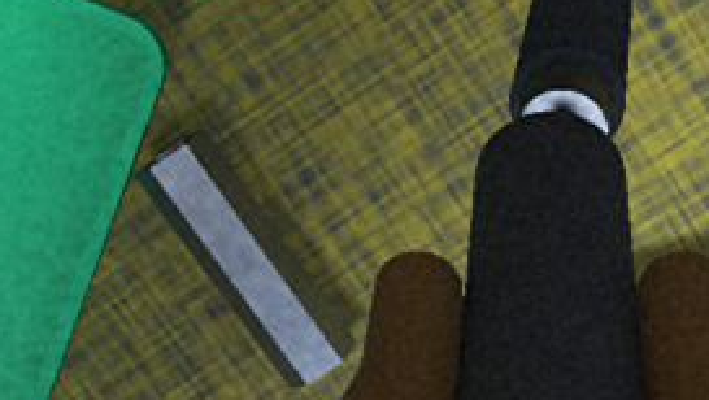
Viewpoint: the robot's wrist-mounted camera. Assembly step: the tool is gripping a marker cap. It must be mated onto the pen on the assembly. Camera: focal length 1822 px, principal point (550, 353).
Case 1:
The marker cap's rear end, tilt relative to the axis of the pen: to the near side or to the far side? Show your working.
Leading end at (550, 180)
30 mm back along its center line: (550, 319)
If it were straight, that would be at (530, 306)
The difference has a component of 9.3 px to the far side
At about 9.87 px/mm, that's 9.3 / 9.87 = 0.9 mm
Its rear end leans asin(0.9 / 30) = 2° that way, so its leading end points to the near side
Answer: Far side
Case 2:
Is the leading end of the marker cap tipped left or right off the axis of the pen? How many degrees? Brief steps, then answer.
Leading end at (550, 180)
30 mm back along its center line: (550, 319)
If it were straight, that would be at (530, 306)
The difference has a component of 21.8 px right
At about 11.05 px/mm, that's 21.8 / 11.05 = 2.0 mm
Its rear end leans asin(2.0 / 30) = 4° that way, so its leading end points left
Answer: 4° left
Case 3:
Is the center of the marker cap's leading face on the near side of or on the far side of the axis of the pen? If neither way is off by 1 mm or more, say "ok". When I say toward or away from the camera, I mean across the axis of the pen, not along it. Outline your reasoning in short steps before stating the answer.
Leading end at (550, 180), pen at (559, 153)
Gap along the axis ≈ 20.1 mm
Pushed straight on, it lands at (561, 113)
Its miss has a component of 40.1 px to the near side
Scale that way ≈ 8.15 px/mm
Offset = 40.1 / 8.15 = 4.9 mm
Answer: Near side
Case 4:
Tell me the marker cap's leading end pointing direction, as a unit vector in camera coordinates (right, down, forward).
[0.00, -0.50, 0.87]
